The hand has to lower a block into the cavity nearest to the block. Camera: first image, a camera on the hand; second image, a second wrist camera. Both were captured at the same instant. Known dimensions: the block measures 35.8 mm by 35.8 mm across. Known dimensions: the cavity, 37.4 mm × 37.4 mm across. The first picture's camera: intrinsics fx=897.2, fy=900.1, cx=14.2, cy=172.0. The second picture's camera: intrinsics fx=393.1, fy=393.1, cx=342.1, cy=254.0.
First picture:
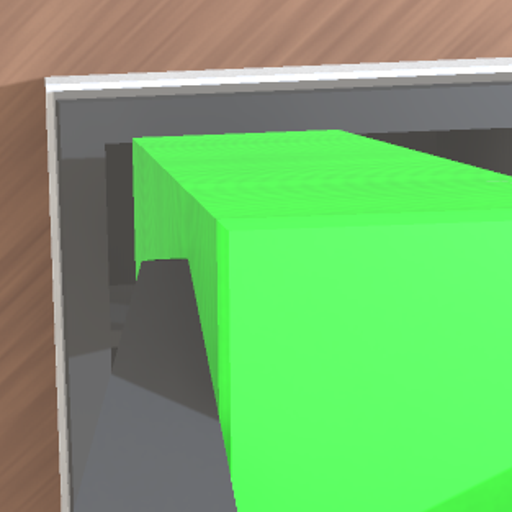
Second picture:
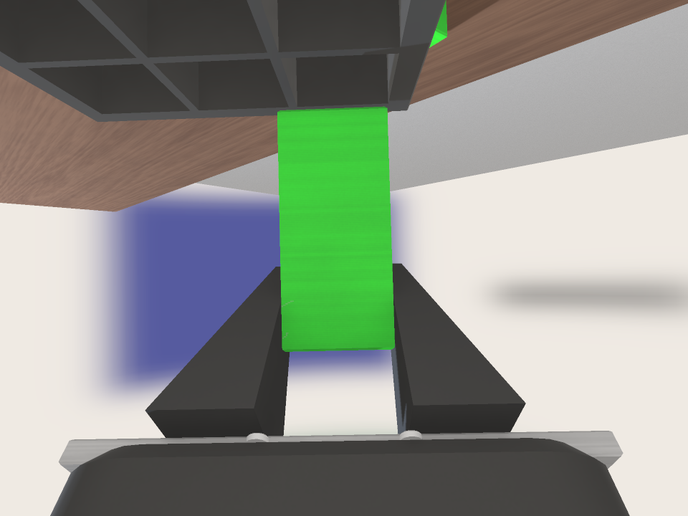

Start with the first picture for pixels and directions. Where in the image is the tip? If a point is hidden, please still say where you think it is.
(234, 233)

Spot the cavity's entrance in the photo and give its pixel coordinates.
(203, 235)

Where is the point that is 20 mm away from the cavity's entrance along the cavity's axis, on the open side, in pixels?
(223, 258)

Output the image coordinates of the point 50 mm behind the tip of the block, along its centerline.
(320, 314)

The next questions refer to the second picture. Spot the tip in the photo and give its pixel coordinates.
(334, 127)

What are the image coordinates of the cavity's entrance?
(341, 83)

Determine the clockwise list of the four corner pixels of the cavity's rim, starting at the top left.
(280, 58), (399, 53), (388, 103), (297, 106)

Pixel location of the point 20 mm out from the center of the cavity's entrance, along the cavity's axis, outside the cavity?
(342, 138)

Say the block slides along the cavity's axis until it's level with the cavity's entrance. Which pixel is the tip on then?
(333, 88)

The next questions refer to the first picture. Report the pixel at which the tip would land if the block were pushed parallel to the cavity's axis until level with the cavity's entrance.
(218, 217)

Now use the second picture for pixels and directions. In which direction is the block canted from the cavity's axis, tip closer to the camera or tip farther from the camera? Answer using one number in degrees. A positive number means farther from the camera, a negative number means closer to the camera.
0.0

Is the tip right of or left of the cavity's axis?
left

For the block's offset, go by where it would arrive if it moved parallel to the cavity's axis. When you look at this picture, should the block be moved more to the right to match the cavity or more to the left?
right

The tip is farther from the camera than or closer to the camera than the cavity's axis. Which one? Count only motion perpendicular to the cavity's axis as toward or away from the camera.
farther

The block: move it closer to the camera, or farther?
Closer
